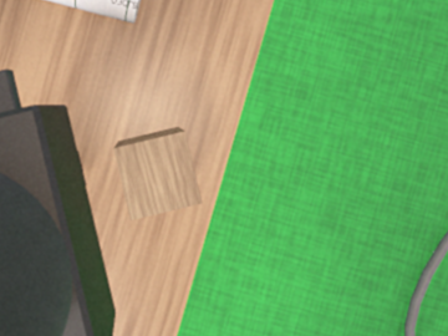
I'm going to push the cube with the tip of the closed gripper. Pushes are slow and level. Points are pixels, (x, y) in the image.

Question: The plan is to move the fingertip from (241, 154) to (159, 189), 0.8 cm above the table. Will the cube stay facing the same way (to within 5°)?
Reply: No.
